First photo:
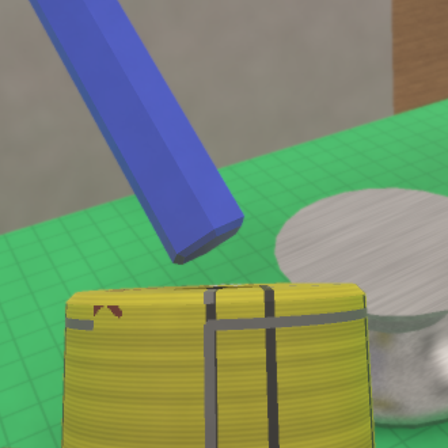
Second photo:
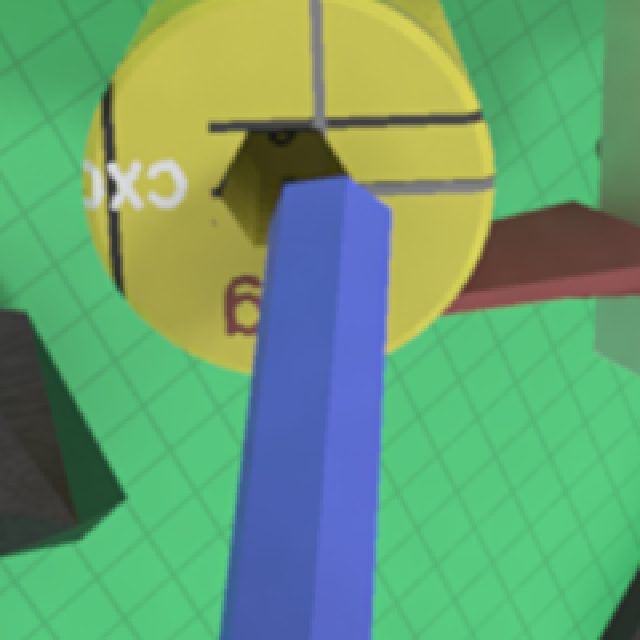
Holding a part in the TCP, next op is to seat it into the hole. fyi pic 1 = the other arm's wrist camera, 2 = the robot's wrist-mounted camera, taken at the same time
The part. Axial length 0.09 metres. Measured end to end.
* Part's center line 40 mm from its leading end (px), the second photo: (302, 539)
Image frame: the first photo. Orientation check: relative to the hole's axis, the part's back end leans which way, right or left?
Left
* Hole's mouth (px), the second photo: (286, 187)
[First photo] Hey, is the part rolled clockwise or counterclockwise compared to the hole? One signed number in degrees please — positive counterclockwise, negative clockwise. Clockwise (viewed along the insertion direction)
12.5
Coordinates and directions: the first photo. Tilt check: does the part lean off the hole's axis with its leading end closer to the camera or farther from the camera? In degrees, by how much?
Closer, 6.6 deg
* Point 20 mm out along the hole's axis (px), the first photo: (216, 163)
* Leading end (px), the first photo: (211, 245)
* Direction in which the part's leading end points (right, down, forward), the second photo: [0.06, -0.65, 0.76]
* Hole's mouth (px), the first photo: (218, 287)
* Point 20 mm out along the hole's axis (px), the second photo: (281, 247)
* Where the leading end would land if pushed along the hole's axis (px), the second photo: (330, 192)
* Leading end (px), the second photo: (331, 211)
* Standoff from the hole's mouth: 6.5 mm
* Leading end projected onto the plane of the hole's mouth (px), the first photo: (212, 288)
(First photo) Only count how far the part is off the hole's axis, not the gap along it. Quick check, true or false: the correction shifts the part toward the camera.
False
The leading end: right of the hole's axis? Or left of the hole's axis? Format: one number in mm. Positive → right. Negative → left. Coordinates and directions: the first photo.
-1.0
